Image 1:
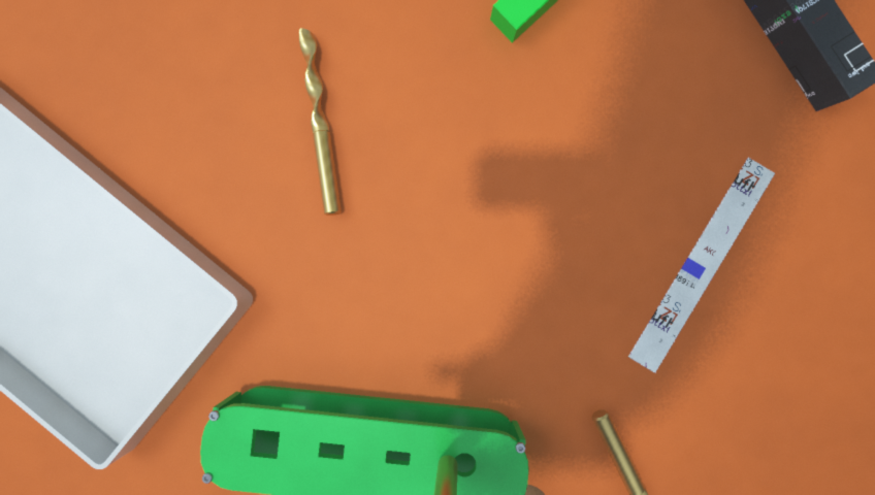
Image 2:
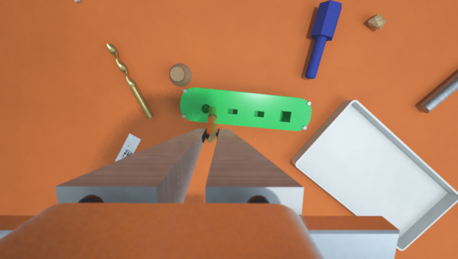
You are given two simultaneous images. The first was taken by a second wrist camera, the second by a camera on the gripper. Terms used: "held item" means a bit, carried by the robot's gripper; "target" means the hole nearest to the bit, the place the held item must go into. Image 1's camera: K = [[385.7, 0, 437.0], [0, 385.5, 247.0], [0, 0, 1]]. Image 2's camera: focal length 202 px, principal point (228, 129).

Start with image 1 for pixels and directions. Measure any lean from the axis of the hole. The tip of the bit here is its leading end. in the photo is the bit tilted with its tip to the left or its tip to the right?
right

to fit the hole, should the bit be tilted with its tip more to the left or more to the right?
left

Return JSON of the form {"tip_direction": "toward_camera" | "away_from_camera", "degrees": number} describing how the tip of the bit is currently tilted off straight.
{"tip_direction": "away_from_camera", "degrees": 6}

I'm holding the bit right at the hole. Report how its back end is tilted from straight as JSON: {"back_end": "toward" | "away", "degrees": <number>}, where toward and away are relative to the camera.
{"back_end": "toward", "degrees": 6}
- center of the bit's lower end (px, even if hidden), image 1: (447, 464)
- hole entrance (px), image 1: (464, 465)
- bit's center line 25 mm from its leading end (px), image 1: (445, 491)
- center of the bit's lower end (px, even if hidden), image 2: (212, 109)
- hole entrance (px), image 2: (205, 108)
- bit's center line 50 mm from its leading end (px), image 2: (212, 119)
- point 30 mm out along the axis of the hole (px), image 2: (203, 111)
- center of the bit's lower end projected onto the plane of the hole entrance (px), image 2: (212, 109)
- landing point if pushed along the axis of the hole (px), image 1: (447, 462)

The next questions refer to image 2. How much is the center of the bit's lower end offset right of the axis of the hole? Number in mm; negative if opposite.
8

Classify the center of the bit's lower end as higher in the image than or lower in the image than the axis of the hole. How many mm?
lower, 1 mm
